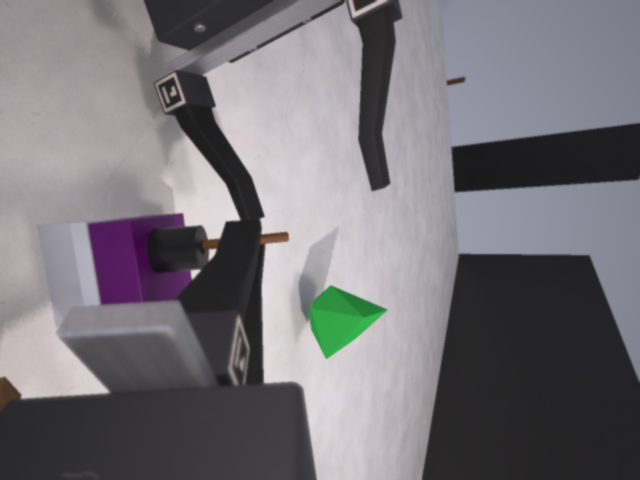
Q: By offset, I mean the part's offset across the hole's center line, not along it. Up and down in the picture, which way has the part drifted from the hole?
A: Up
